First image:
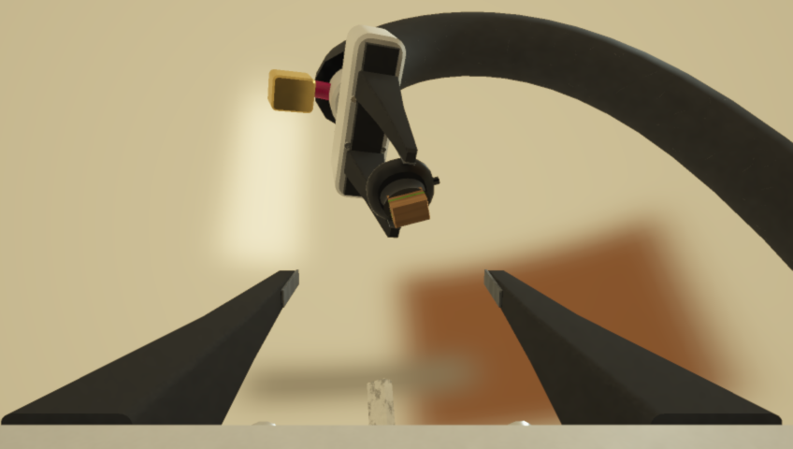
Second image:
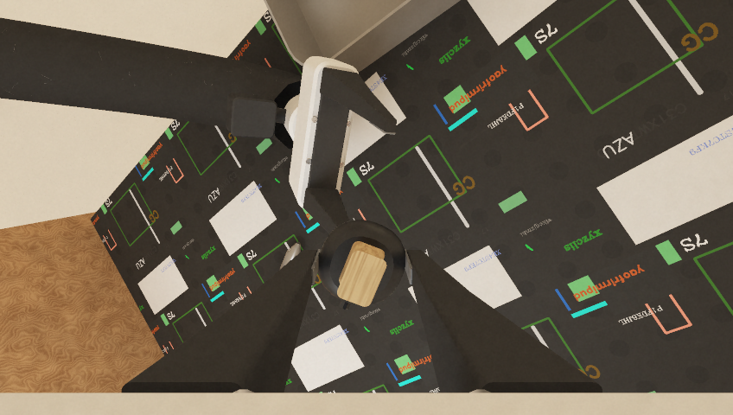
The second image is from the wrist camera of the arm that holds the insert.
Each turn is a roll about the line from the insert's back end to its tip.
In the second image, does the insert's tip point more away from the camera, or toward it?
Away
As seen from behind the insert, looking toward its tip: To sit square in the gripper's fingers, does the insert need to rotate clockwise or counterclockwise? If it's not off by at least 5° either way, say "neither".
Counterclockwise
